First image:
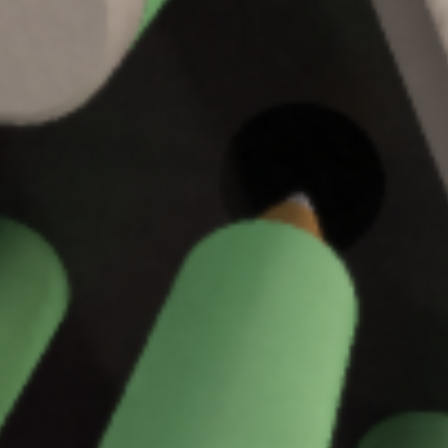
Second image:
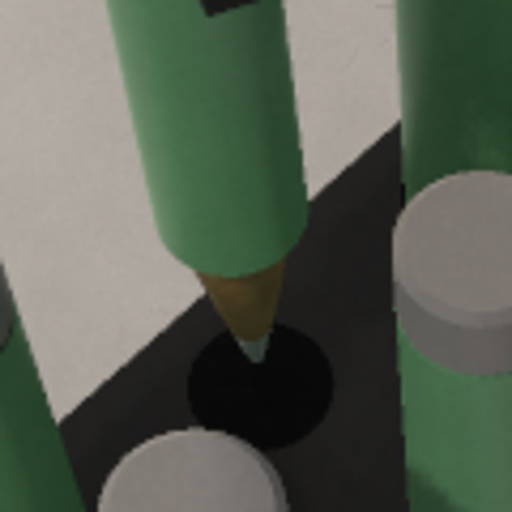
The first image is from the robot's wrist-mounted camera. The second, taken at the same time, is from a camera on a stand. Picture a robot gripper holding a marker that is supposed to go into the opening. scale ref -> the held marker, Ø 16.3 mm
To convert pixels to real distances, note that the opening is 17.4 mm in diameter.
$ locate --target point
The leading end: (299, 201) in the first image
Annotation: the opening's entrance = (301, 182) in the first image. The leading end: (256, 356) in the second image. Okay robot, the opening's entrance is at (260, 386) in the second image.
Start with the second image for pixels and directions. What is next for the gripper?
It's lined up and straight, so push it straight in.
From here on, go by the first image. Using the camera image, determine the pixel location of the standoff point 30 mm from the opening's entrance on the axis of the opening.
(268, 278)
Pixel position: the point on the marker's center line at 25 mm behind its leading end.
(271, 284)
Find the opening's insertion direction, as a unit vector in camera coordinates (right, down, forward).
[0.16, -0.29, 0.94]
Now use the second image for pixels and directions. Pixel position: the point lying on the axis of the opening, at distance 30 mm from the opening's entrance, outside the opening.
(237, 250)
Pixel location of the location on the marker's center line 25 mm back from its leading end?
(236, 240)
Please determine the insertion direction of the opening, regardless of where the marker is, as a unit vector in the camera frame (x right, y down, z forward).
[-0.03, 0.35, 0.94]
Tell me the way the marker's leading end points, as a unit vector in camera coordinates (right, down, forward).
[-0.03, 0.35, 0.94]
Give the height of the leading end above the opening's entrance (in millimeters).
6.2
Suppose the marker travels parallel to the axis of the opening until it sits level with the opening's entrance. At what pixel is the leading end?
(260, 382)
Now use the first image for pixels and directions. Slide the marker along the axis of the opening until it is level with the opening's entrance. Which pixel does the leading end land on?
(305, 183)
